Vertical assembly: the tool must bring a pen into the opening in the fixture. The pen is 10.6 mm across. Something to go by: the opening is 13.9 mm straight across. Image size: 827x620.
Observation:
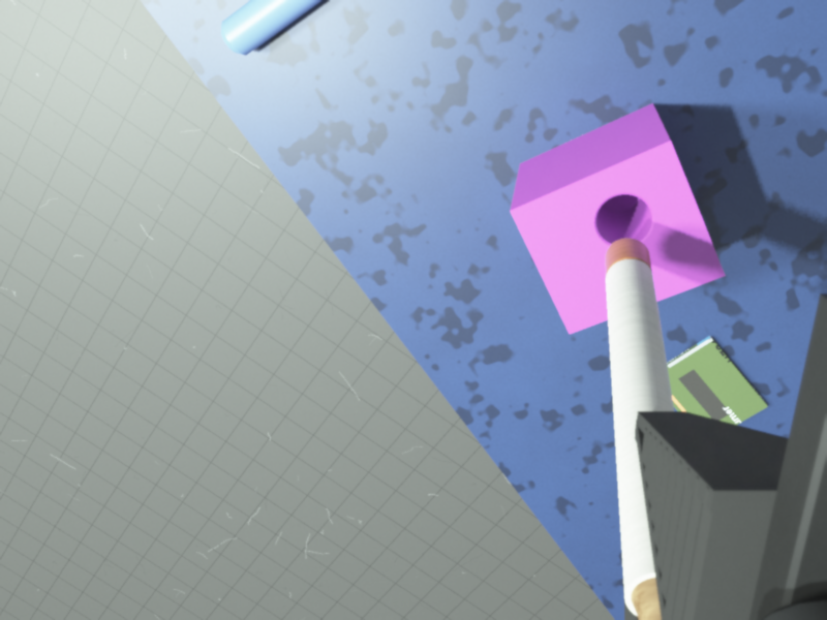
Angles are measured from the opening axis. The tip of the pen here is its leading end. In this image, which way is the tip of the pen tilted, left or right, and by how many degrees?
Right, 2 degrees

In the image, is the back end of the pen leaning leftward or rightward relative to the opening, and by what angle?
Leftward, 2°

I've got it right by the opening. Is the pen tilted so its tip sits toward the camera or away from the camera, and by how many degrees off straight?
Tip toward the camera, 7°

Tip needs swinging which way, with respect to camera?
Away from the camera.

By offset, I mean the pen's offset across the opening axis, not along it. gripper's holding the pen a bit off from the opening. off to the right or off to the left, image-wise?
to the left

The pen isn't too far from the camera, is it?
Yes, it is.
